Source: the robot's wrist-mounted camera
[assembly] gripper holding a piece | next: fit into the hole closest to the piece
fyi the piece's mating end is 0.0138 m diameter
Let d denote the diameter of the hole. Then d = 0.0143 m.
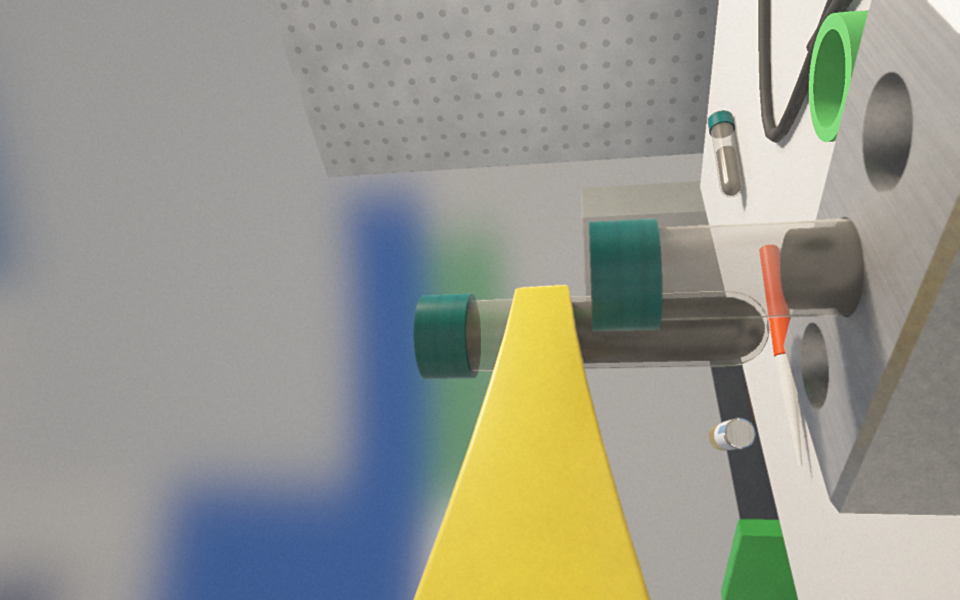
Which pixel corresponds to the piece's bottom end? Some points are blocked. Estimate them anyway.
[768, 327]
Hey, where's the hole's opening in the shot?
[814, 365]
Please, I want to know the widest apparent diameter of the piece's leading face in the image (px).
15 px
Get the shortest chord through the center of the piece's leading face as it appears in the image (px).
3 px
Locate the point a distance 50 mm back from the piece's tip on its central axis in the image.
[495, 335]
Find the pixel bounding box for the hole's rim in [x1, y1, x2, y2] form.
[800, 322, 828, 409]
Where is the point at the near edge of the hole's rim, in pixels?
[828, 366]
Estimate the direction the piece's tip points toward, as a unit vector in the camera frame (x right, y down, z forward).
[0.98, -0.04, -0.18]
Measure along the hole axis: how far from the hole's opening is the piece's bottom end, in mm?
4.4 mm
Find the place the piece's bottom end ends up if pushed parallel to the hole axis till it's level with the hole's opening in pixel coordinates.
[794, 326]
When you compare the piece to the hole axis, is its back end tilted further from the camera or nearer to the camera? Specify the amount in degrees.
further, 1 degree
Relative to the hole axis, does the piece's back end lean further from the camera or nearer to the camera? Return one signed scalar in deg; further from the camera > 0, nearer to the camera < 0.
1
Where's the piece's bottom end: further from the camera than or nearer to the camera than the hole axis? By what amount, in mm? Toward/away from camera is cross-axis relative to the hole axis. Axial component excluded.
further, 10.1 mm
